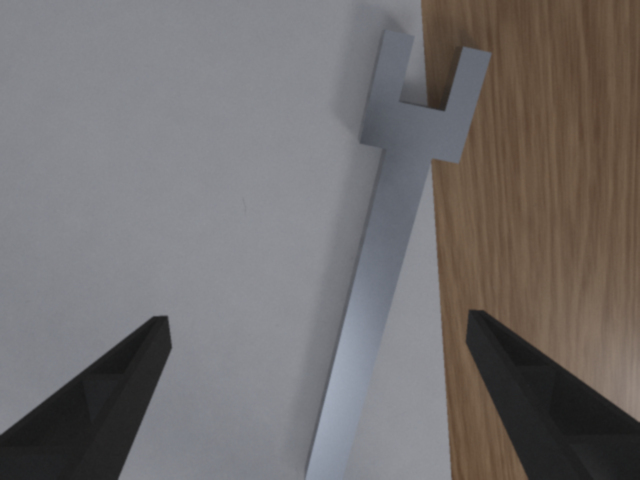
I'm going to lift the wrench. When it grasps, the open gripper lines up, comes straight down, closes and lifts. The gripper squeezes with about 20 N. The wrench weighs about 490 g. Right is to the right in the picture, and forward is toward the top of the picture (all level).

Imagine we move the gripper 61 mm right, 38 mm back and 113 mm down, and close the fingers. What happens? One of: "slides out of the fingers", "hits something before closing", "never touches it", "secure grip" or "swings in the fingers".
hits something before closing

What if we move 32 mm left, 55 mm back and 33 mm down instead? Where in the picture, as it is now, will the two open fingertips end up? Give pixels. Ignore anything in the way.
(117, 421) and (332, 416)

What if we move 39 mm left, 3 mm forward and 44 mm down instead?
(84, 254) and (314, 250)

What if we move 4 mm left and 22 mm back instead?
(164, 403) and (444, 398)

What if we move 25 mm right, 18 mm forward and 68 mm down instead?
(281, 189) and (488, 185)

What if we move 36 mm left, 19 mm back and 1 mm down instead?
(44, 391) and (326, 385)

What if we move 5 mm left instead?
(151, 331) and (448, 326)

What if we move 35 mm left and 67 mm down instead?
(120, 238) and (323, 235)

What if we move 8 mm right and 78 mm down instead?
(240, 228) and (432, 225)
